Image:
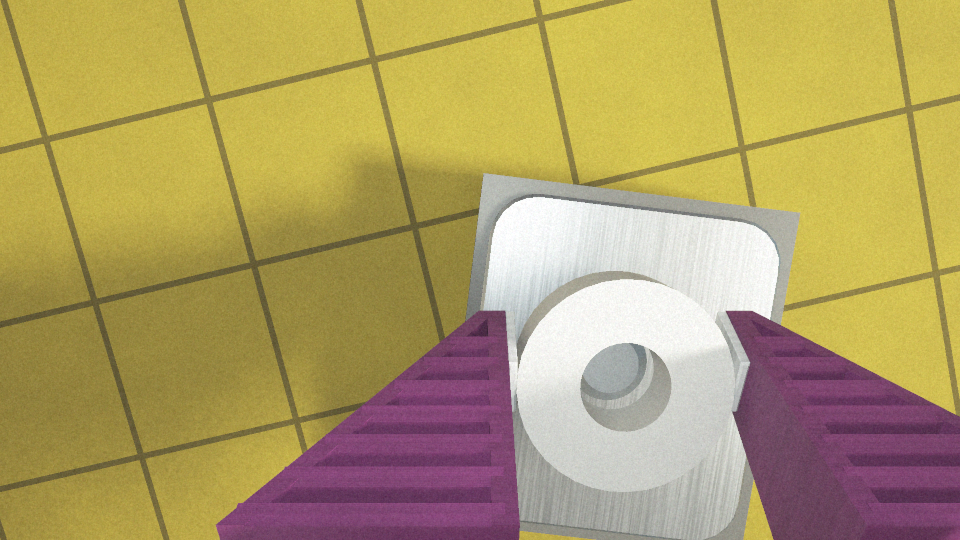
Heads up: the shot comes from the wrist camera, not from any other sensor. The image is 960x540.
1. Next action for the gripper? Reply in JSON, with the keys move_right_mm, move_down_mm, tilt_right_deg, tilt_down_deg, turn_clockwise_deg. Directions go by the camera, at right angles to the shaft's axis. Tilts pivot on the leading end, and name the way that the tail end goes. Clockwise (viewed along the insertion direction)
{"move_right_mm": 0.0, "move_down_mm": -0.1, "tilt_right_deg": 0, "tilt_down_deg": 0, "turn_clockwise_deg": 0}
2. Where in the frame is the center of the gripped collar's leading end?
[612, 368]
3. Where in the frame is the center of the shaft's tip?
[609, 364]
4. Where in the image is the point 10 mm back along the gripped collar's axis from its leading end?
[622, 383]
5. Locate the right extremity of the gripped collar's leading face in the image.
[711, 368]
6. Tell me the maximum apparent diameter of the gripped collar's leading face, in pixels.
198
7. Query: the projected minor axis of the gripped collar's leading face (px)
191
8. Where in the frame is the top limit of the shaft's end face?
[610, 336]
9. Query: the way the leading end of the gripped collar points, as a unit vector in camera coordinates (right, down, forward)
[0.00, -0.12, 0.99]
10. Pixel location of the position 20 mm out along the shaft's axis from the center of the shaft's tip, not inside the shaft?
[632, 395]
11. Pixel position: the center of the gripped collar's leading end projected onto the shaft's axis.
[612, 368]
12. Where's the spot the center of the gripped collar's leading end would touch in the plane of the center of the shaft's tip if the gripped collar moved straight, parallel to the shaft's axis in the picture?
[609, 365]
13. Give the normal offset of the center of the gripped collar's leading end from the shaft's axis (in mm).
0.1
